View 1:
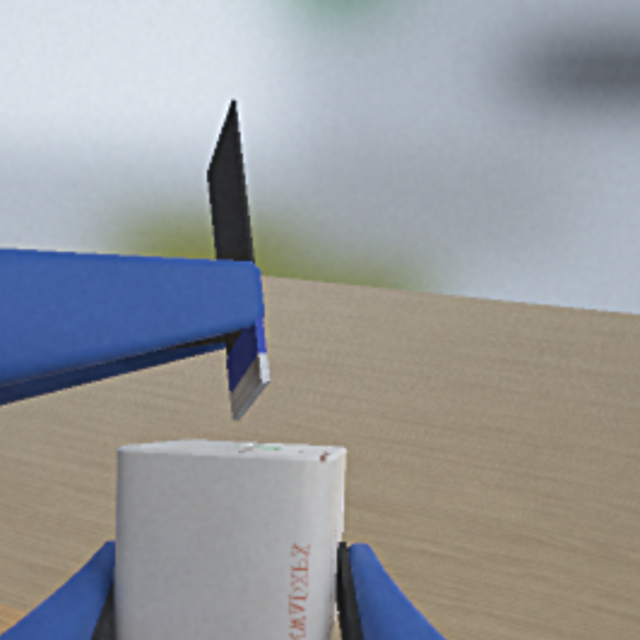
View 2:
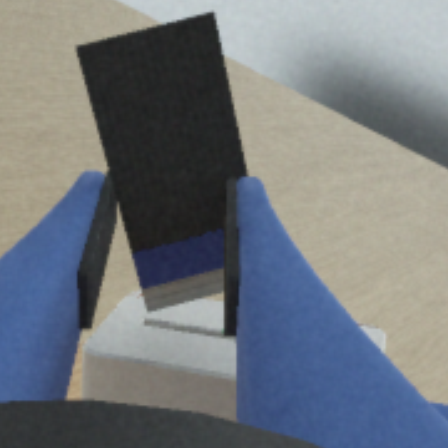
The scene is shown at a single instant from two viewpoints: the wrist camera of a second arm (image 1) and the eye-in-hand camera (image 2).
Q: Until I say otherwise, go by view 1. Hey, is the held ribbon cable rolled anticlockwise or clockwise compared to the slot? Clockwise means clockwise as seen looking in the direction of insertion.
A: Anticlockwise
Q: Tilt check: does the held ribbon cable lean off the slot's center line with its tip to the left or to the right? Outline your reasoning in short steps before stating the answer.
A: Tip at (250, 402)
30 mm back along its center line: (228, 208)
If it were straight, that would be at (258, 187)
The difference has a component of 30.6 px to the left
At about 6.87 px/mm, that's 30.6 / 6.87 = 4.5 mm
Its rear end leans asin(4.5 / 30) = 9° that way, so its tip points to the right
Answer: Right
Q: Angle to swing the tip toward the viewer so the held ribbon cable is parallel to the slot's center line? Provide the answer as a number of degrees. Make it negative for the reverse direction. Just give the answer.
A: -15
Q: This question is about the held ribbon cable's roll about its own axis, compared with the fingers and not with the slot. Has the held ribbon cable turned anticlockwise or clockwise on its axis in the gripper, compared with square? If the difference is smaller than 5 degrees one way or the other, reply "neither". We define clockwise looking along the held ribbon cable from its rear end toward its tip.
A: Anticlockwise
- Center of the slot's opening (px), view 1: (251, 445)
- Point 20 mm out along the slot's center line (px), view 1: (257, 306)
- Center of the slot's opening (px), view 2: (205, 331)
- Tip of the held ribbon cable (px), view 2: (208, 294)
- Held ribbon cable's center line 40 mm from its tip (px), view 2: (146, 37)
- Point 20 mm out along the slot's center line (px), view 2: (215, 206)
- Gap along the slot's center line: 6.3 mm
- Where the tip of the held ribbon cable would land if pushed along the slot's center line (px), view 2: (205, 332)
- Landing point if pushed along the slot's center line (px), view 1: (248, 445)
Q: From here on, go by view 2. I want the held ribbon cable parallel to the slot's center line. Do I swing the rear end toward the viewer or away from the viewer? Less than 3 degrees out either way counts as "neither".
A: Away
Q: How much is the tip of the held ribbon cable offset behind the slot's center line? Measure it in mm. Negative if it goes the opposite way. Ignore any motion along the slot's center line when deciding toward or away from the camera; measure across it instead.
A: -0.5
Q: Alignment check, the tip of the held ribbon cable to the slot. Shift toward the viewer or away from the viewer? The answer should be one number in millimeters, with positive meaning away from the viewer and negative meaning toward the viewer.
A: 0.5
